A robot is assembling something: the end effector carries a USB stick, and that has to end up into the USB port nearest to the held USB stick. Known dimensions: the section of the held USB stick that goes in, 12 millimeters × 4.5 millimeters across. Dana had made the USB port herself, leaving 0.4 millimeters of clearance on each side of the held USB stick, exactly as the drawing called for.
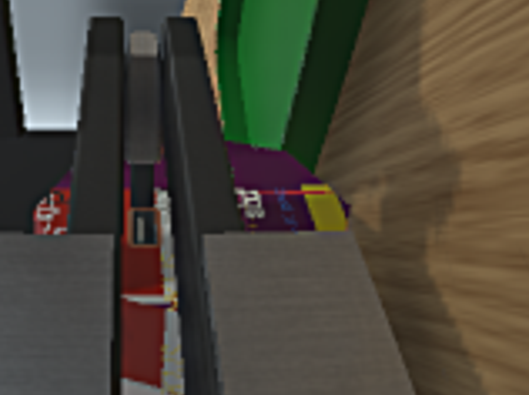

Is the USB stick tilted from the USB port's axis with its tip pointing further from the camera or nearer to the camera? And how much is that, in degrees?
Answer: 0.0°
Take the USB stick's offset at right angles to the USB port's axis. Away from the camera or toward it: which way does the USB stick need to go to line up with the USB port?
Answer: away
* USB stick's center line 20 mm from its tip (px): [142, 106]
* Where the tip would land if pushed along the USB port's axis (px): [141, 236]
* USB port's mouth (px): [144, 226]
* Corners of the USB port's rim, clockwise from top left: [132, 210], [155, 210], [158, 244], [133, 244]
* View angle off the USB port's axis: 54.0°
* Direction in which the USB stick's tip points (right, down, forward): [0.00, 0.90, 0.43]
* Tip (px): [141, 192]
